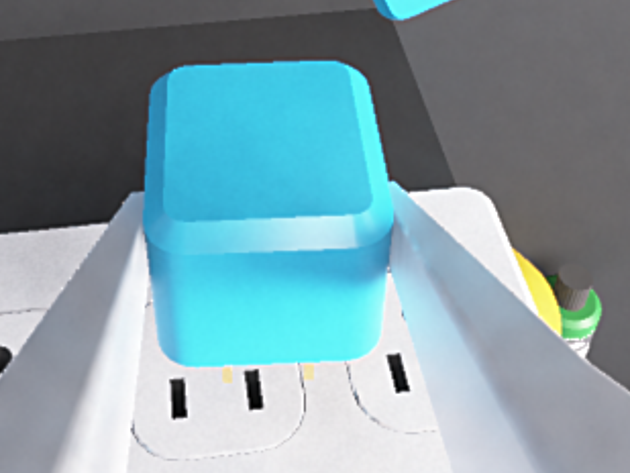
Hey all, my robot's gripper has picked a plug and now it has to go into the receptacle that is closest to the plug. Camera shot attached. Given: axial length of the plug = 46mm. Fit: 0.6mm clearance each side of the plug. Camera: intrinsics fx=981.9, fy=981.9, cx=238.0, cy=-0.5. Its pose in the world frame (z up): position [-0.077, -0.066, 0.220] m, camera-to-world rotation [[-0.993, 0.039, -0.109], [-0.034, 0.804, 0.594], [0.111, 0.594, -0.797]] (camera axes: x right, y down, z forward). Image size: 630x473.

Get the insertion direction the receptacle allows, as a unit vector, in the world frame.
[-0.06, 1.00, 0.00]
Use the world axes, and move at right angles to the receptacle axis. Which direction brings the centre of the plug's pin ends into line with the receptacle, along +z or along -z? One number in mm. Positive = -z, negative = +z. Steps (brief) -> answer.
Move right ≈ -8.9 mm, along [-1.00, -0.06, 0.08]
Move farther from the camera ≈ 2.1 mm, along [-0.08, 0.00, -1.00]
z: -8.9 × 0.08 + 2.1 × -1.0 = -2.8 mm
So: 2.8
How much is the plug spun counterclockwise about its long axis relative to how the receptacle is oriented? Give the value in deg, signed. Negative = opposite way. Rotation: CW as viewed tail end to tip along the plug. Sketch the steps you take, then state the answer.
Across its tip, its midline runs from [221, 338] to [308, 335]
Matched to the receptacle, that would run from [222, 341] to [308, 332]
So it's rolled about 5° clockwise
So: -5
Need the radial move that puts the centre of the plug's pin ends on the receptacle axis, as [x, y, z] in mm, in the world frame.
[8.7, 0.5, -2.8]
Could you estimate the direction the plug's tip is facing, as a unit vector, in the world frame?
[-0.06, 1.00, 0.00]
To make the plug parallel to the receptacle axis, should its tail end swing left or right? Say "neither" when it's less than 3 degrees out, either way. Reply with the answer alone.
neither
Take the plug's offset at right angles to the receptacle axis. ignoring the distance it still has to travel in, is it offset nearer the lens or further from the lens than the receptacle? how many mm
nearer the lens, 2.1 mm
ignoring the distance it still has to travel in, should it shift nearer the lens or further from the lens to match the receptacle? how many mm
further from the lens, 2.1 mm
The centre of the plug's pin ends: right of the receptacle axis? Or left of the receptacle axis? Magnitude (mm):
Right, 8.9 mm
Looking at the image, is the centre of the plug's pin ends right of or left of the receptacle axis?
Right
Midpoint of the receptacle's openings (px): [213, 366]
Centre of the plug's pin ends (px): [265, 337]
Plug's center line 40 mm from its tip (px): [263, 165]
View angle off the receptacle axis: 33 degrees
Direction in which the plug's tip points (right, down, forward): [0.02, 0.80, 0.60]
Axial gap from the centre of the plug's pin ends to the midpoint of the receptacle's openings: 11.0 mm
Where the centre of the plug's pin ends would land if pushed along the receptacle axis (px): [265, 375]
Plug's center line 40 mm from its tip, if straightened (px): [263, 165]
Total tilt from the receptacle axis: 0 degrees
